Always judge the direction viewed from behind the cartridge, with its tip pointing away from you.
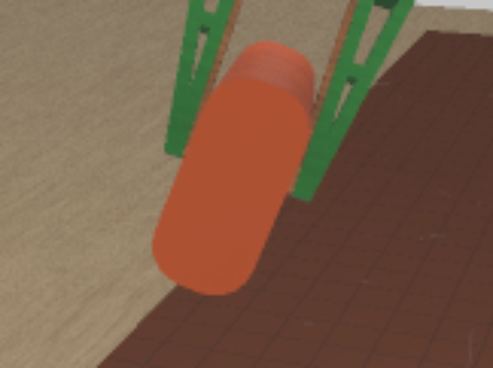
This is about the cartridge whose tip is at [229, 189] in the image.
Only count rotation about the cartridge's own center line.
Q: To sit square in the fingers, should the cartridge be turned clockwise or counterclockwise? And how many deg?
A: 3 degrees clockwise
